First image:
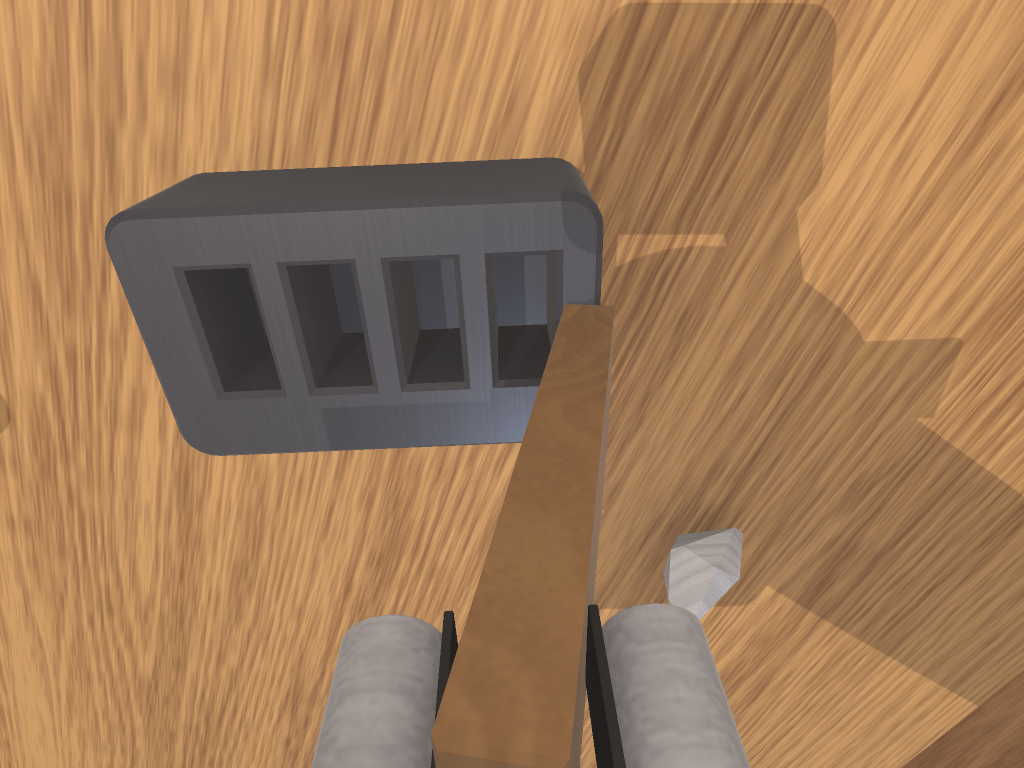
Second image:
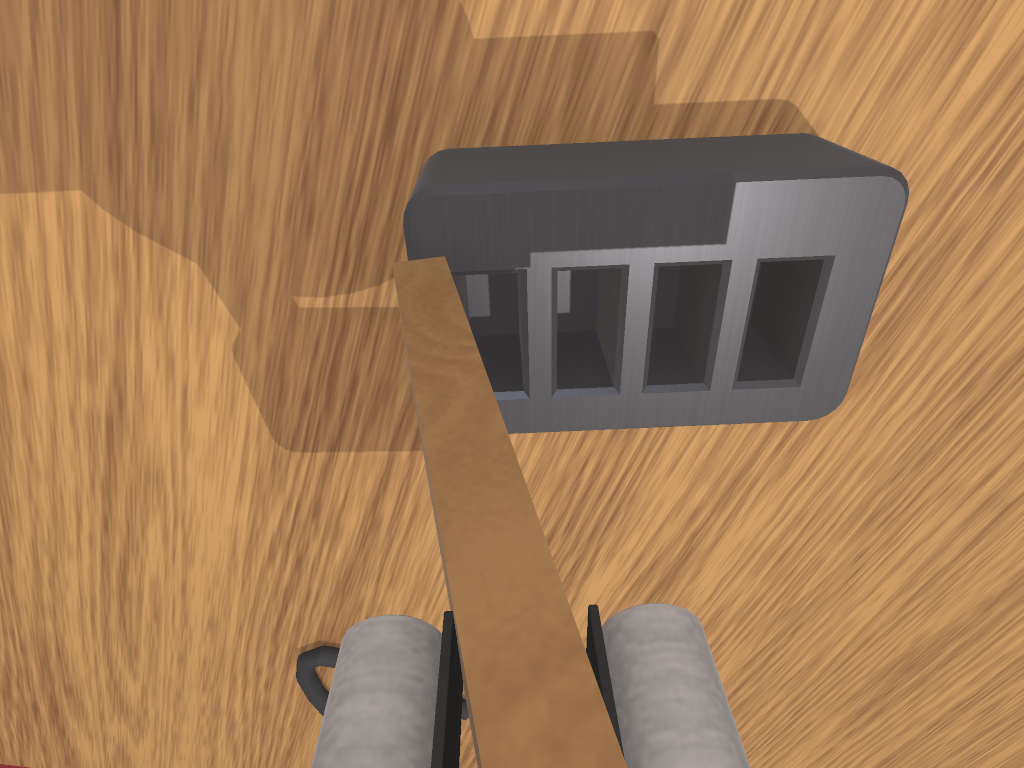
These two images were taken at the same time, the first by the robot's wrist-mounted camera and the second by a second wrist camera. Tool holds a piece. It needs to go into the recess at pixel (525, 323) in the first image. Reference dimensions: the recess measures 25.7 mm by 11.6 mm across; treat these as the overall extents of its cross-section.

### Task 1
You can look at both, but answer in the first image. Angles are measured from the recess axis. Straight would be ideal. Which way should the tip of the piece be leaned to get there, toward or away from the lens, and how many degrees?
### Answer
Toward the lens, 6°
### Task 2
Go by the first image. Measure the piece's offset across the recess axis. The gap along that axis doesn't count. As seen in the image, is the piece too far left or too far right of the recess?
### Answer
Too far right
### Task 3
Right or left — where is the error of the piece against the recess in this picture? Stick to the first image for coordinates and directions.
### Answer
Right
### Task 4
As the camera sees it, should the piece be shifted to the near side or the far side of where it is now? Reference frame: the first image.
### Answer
the near side
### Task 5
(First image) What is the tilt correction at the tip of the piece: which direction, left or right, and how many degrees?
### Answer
Left, 11°
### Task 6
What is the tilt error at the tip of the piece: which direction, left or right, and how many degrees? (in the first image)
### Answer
Right, 11°
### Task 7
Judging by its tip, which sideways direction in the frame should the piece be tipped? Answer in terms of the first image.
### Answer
Left
